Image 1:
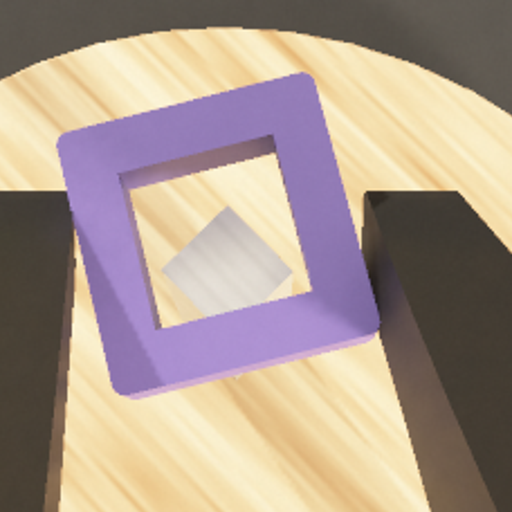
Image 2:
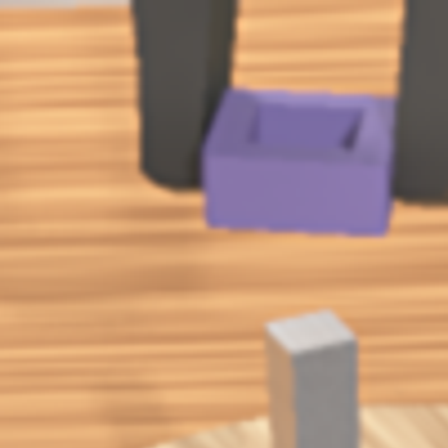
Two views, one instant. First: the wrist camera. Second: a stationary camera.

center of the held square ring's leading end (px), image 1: (220, 244)
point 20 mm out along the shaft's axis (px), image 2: (302, 155)
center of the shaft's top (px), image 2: (310, 331)
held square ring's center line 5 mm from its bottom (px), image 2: (305, 152)
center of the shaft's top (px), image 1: (227, 270)
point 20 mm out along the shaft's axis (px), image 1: (221, 233)
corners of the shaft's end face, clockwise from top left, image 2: (263, 324), (328, 310), (357, 338), (291, 352)
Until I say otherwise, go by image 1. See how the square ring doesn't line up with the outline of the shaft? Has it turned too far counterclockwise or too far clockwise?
clockwise
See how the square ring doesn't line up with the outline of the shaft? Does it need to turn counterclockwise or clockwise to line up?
counterclockwise
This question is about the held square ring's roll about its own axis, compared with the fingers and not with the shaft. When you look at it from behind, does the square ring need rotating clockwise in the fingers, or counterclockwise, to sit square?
clockwise
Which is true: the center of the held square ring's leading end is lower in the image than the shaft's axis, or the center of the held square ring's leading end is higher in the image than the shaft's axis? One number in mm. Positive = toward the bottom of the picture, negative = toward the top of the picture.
0.1
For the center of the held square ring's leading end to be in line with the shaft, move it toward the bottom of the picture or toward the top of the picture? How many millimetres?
up, 0.1 mm
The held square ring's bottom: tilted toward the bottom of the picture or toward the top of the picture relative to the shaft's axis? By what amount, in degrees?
up, 1°
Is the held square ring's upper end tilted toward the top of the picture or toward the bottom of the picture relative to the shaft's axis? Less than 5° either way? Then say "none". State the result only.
none
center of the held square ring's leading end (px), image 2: (306, 198)
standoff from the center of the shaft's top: 15.3 mm
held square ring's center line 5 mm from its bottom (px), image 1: (216, 236)
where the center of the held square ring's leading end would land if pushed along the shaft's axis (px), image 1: (224, 272)
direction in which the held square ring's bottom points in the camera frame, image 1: [0.10, 0.25, 0.96]
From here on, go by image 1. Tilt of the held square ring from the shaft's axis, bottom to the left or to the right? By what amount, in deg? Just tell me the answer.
right, 2°
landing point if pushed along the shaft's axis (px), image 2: (312, 330)
